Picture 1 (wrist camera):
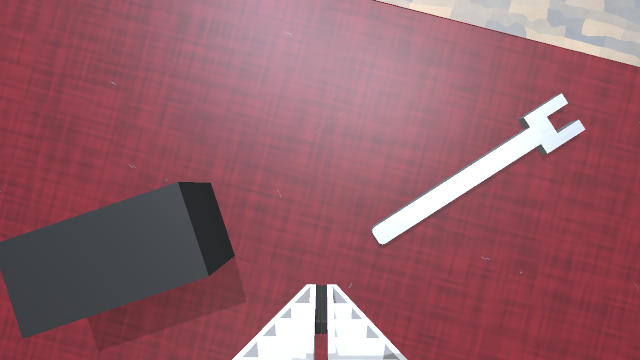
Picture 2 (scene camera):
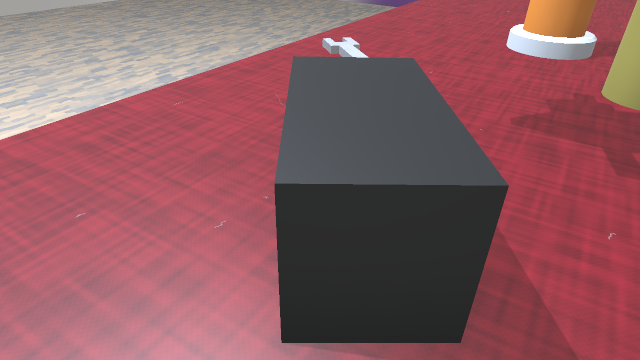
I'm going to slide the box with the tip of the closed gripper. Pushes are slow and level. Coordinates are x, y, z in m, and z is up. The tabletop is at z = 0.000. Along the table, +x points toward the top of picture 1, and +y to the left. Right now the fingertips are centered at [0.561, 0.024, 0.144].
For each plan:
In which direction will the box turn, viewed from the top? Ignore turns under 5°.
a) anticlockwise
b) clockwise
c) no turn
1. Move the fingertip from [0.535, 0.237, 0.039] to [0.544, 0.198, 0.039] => c
